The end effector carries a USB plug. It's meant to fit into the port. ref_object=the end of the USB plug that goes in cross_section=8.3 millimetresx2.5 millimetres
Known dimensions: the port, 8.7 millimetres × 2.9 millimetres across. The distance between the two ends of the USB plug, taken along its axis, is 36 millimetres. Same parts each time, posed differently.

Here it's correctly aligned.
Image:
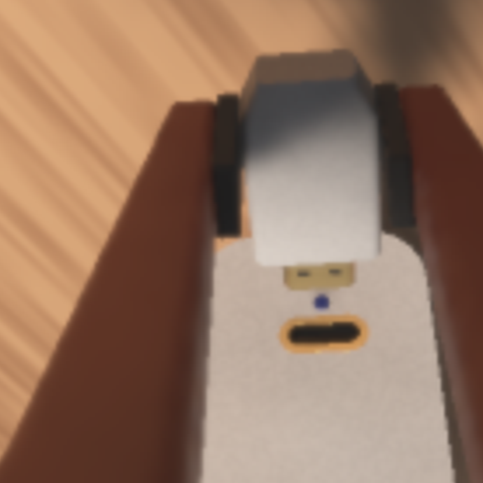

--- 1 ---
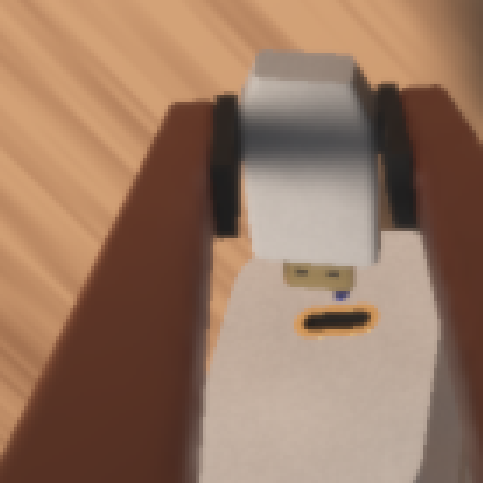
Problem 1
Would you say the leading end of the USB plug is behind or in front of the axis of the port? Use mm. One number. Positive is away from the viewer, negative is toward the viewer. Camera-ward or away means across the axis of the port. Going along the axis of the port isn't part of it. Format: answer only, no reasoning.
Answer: -5

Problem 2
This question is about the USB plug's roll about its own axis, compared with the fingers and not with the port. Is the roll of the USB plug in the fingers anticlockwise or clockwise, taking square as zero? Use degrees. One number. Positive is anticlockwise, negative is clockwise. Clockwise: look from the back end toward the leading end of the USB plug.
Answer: -10

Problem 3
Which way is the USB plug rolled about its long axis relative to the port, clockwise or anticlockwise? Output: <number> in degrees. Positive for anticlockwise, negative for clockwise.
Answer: 2

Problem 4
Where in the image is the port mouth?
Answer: (336, 320)

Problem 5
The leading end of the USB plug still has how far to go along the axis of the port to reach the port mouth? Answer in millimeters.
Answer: 11 mm

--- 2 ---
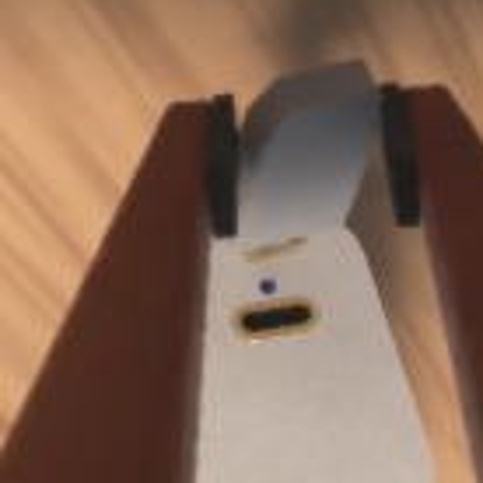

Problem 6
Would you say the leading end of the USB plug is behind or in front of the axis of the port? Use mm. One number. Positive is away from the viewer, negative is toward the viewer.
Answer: 3

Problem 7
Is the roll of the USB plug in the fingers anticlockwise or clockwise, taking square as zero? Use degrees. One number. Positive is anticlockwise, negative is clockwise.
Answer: 18

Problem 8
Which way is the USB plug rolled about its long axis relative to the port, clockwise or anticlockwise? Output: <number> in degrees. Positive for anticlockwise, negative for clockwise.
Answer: 8

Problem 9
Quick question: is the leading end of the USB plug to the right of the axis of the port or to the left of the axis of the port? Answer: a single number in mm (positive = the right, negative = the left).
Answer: -1

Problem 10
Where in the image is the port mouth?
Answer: (275, 318)

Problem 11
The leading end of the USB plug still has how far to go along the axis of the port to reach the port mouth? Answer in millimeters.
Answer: 9 mm

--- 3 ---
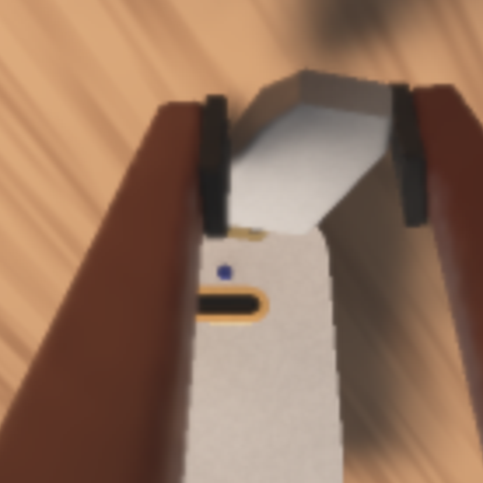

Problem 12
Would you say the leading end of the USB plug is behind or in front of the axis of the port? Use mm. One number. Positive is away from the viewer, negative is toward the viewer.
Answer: 3

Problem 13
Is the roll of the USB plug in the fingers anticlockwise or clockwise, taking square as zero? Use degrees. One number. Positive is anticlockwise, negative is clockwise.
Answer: -3

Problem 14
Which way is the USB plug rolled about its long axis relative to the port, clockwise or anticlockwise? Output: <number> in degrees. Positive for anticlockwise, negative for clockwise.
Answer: 0

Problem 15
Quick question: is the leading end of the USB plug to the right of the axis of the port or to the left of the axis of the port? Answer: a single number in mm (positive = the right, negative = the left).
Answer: 0

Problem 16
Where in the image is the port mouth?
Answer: (225, 304)

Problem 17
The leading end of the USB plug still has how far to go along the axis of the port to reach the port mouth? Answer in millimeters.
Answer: 13 mm

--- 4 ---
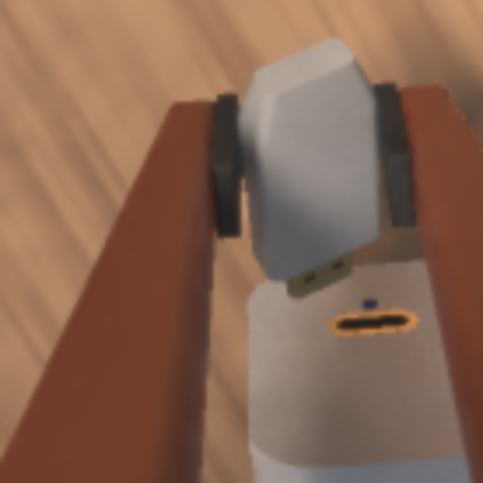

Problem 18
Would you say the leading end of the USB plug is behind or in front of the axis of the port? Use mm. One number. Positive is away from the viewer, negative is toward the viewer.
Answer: -6

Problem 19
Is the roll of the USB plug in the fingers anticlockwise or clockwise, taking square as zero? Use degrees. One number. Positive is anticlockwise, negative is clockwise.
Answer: 25

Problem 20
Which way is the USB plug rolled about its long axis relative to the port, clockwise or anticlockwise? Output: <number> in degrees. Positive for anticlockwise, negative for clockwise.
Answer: 24

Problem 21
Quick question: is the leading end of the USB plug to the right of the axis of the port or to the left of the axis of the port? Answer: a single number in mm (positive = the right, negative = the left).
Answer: -6

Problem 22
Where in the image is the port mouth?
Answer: (372, 323)

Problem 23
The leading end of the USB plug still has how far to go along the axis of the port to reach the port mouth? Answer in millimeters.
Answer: 9 mm

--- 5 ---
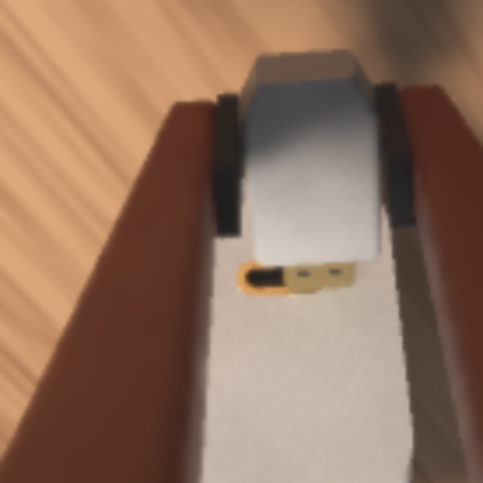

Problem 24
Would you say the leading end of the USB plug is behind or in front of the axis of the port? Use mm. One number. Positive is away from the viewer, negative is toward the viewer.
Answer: -1

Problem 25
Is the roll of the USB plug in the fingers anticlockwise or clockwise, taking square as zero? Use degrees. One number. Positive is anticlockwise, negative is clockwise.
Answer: 0

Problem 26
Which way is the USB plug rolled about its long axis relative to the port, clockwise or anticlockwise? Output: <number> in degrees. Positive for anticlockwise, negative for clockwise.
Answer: 0

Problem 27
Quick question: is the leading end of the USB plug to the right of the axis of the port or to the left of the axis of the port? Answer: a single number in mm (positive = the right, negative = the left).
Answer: 4

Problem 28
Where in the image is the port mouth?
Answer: (282, 276)

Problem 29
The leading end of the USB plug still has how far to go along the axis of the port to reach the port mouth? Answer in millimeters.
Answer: 1 mm

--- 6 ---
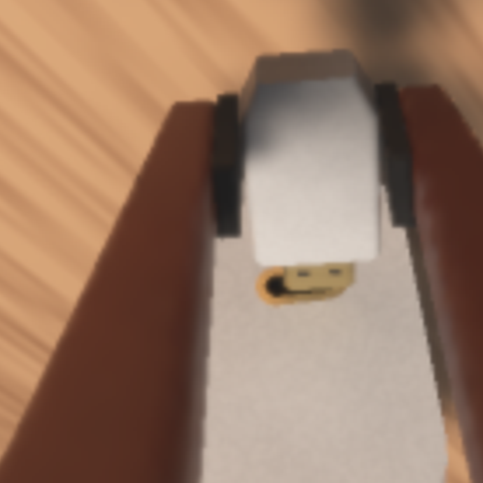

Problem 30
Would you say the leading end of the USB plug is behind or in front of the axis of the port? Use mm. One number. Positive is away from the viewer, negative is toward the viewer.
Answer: -1

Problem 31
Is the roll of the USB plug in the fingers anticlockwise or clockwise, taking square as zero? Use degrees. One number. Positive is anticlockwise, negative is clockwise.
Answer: 0

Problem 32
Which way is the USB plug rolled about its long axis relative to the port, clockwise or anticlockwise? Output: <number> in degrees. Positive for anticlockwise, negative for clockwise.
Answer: -4

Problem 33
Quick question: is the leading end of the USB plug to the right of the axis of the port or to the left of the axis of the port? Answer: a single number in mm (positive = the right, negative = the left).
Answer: 2

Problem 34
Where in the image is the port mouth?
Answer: (301, 283)

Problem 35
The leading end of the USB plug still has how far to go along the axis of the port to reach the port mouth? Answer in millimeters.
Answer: 2 mm

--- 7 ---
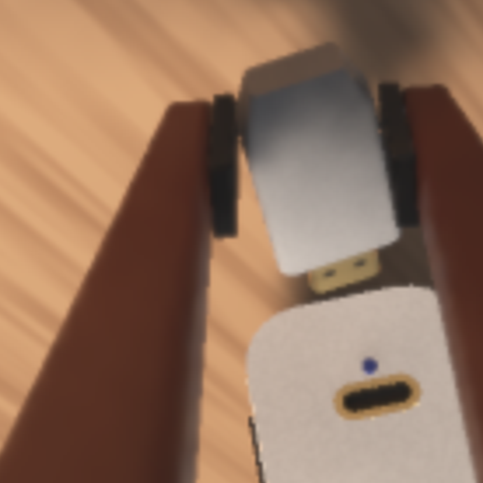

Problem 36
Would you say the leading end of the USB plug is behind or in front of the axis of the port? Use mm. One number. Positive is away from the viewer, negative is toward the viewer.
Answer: 4

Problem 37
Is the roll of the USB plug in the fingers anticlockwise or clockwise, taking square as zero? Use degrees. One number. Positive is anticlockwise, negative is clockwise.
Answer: 13

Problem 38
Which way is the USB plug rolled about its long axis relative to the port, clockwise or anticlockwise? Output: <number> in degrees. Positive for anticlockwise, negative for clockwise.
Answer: 5

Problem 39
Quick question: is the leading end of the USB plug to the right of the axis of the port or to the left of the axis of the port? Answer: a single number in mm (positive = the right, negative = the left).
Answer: -2

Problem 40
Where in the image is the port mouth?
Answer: (377, 396)

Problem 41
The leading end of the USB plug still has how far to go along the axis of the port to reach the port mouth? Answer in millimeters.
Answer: 20 mm
